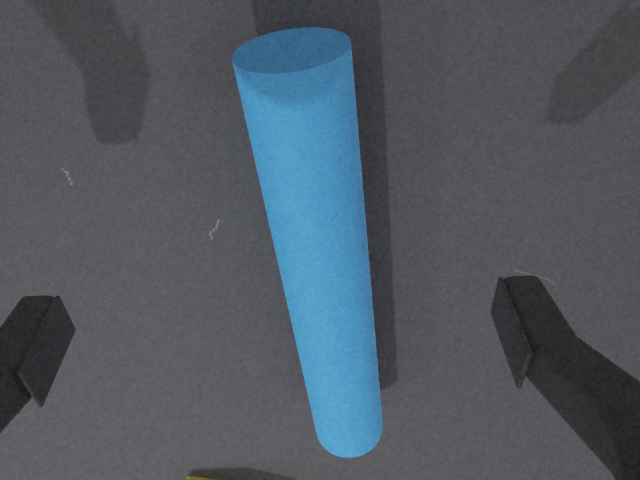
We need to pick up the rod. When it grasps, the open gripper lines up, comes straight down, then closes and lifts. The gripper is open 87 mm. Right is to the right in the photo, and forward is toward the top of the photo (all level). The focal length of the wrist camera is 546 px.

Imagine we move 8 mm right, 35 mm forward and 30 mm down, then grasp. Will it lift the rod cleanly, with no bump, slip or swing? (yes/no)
yes
